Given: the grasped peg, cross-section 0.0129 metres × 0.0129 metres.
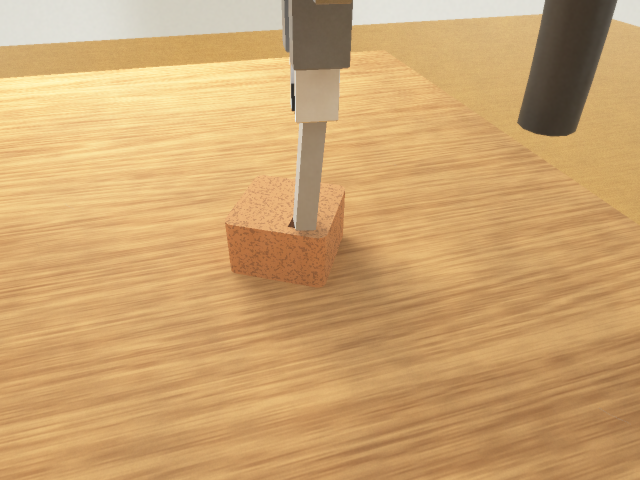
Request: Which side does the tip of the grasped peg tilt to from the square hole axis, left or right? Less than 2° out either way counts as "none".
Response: left

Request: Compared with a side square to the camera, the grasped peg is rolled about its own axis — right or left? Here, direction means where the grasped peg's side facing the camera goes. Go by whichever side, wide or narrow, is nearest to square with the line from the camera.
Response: right

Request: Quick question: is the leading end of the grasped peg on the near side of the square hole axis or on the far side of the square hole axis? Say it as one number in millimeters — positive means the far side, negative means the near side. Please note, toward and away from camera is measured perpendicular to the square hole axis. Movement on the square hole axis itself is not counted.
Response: -3.8

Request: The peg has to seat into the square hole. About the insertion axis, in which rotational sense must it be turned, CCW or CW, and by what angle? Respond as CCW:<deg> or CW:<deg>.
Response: CW:24

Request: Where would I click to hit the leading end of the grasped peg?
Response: (304, 225)

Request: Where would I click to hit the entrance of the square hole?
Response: (300, 222)

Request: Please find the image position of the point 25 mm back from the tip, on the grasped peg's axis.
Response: (307, 191)

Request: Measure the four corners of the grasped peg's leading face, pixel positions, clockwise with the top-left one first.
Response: (294, 220), (311, 219), (314, 230), (296, 230)

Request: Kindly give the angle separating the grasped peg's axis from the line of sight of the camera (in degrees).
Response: 55

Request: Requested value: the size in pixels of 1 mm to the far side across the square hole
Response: 0.9

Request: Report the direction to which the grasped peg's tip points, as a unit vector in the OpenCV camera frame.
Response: [-0.09, 0.80, 0.59]

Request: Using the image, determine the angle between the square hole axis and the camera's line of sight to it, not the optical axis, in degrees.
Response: 56

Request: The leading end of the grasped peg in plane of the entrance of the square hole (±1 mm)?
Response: yes

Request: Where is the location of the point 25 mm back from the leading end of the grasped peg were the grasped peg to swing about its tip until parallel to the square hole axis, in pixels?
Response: (303, 191)

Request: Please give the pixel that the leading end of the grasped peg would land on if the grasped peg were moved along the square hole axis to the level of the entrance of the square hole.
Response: (304, 226)
